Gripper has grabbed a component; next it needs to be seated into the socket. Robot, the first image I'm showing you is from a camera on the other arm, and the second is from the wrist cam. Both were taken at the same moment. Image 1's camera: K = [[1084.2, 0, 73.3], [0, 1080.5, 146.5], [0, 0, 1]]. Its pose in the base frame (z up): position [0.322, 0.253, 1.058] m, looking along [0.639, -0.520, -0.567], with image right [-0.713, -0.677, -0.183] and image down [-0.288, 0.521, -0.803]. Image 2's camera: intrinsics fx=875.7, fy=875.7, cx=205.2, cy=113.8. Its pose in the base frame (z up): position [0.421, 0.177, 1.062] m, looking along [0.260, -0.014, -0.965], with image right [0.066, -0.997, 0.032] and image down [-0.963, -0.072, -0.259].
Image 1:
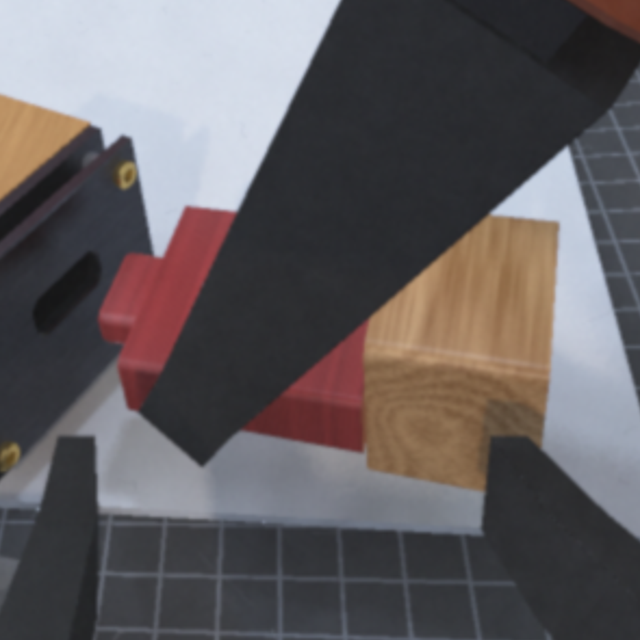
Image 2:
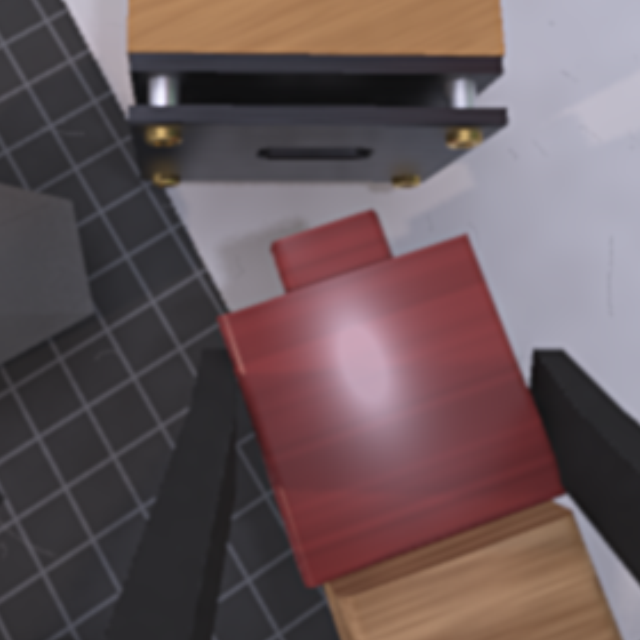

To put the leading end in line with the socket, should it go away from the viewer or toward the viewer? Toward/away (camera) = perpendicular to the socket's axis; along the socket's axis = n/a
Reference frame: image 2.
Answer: Away

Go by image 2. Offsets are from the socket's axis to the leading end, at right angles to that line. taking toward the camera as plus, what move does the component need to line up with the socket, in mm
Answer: -5.6 mm

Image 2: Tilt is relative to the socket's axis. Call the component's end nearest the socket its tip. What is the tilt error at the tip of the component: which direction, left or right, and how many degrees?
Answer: Left, 18°

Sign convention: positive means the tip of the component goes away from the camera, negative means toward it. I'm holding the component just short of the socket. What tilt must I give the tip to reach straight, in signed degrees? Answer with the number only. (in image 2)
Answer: 4

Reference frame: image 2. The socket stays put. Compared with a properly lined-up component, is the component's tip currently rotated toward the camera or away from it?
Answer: The tip is rotated 4° toward the camera.

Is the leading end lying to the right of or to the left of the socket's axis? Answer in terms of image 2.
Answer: Right

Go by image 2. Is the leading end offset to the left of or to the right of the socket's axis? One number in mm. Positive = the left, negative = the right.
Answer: -0.7

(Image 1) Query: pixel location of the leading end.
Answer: (116,296)

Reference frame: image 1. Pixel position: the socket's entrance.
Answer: (68,292)

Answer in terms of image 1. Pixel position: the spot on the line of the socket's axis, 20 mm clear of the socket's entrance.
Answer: (146,326)

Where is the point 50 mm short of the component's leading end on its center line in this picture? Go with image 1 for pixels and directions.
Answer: (382,335)

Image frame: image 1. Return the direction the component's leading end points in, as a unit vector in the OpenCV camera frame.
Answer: [-0.92, -0.08, 0.39]

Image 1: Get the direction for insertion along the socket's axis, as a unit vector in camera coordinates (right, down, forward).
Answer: [-0.76, -0.25, 0.60]

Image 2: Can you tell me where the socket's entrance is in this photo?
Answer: (314,153)

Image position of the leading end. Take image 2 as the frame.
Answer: (321,226)

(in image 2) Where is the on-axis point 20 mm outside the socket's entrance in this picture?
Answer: (318,266)

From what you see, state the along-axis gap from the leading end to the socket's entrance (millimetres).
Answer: 13.9 mm

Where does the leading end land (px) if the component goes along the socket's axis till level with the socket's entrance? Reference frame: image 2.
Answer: (318,146)

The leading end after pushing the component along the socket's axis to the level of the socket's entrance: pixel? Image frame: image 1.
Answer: (62,272)
